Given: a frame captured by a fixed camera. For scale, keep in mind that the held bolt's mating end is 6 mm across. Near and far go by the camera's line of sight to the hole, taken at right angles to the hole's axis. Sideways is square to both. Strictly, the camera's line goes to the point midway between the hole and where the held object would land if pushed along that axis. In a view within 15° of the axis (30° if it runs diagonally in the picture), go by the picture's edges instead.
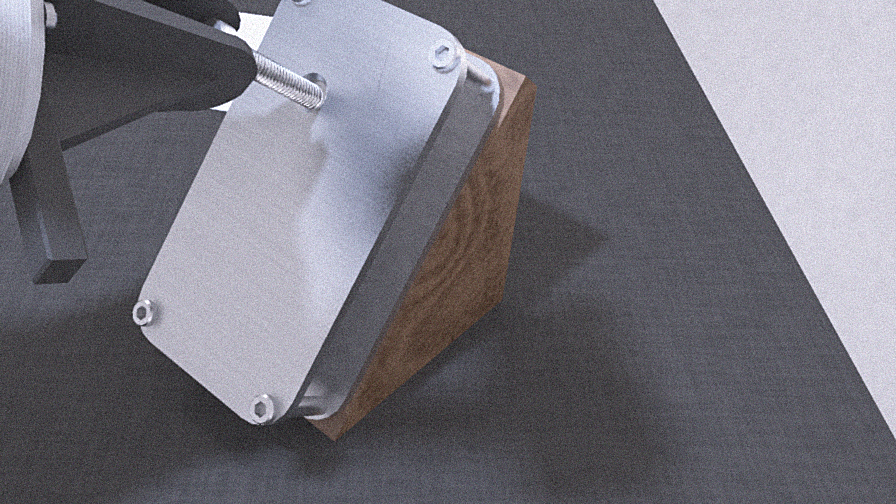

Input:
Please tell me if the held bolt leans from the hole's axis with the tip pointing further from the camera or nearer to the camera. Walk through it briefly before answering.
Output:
Tip at [313, 98]
10 mm back along its center line: [286, 83]
If it were straight, that would be at [287, 85]
The difference has a component of 1.9 px further from the camera
At about 3.42 px/mm, that's 1.9 / 3.42 = 0.6 mm
Its back end leans asin(0.6 / 10) = 3° that way, so its tip points nearer to the camera
Answer: nearer
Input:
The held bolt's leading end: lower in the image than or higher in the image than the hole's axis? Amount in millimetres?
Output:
0.8 mm lower
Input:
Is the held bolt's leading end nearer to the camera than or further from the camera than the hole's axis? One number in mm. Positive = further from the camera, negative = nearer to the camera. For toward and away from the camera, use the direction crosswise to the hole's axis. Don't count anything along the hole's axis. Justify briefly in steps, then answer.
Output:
Tip at [313, 98], hole at [310, 92]
Gap along the axis ≈ 0.3 mm
Pushed straight in, it lands at [314, 98]
Its miss has a component of 6.3 px nearer to the camera
Scale that way ≈ 3.32 px/mm
Offset = 6.3 / 3.32 = 1.9 mm
Answer: -1.9
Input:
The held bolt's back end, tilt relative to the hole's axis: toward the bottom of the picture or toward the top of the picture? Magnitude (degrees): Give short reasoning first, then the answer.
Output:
Tip at [313, 98]
10 mm back along its center line: [286, 83]
If it were straight, that would be at [287, 85]
The difference has a component of 1.2 px toward the top of the picture
At about 4.44 px/mm, that's 1.2 / 4.44 = 0.3 mm
Its back end leans asin(0.3 / 10) = 2° that way, so its tip points toward the bottom of the picture
Answer: 2° up
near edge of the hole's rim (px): [321, 98]
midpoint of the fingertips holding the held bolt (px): [238, 55]
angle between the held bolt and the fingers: 19°
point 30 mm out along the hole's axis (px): [224, 49]
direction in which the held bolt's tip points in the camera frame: [0.47, 0.17, 0.87]
